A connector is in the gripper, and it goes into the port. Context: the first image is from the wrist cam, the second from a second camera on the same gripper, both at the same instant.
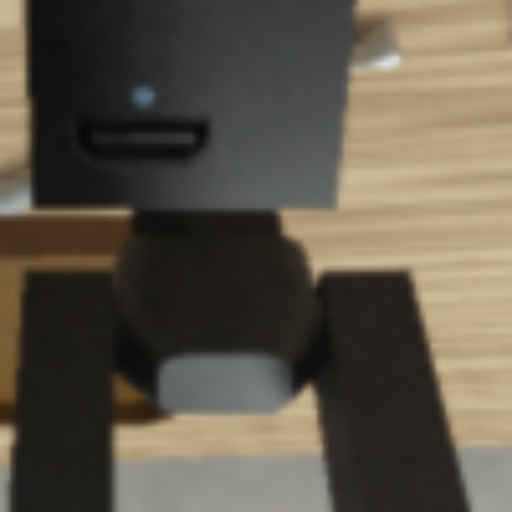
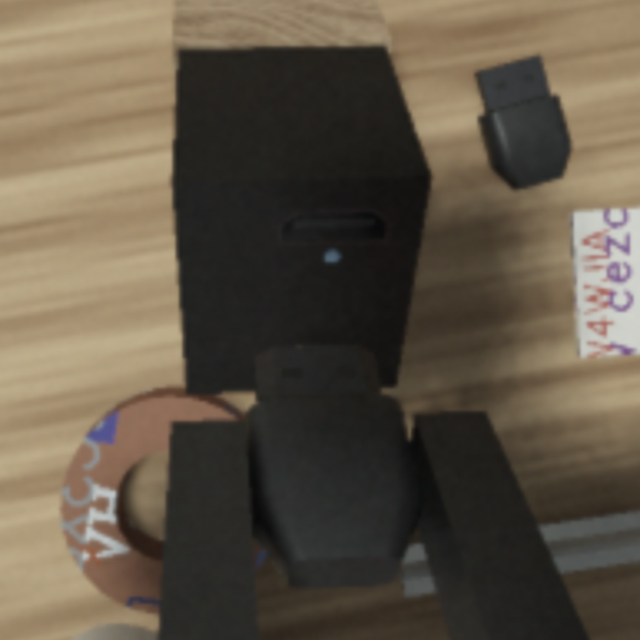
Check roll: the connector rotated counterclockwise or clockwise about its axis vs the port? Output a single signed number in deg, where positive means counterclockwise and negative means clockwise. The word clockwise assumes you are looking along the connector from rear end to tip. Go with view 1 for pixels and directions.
0

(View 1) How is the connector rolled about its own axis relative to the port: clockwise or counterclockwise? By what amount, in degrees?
0°

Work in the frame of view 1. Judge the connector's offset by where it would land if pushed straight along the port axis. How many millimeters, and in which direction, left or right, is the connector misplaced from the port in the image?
5 mm, right
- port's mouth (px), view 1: [142, 141]
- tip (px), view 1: [203, 231]
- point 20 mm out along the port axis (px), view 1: [147, 222]
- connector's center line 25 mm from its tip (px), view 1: [223, 374]
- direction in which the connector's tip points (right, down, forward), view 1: [0.00, -0.53, 0.85]
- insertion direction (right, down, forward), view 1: [0.00, -0.53, 0.85]
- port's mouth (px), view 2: [334, 227]
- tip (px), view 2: [314, 356]
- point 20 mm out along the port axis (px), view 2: [354, 333]
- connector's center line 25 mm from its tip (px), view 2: [340, 555]
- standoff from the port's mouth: 23 mm
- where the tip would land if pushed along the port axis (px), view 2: [297, 231]
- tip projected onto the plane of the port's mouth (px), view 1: [190, 136]

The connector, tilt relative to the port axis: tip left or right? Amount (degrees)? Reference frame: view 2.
0°
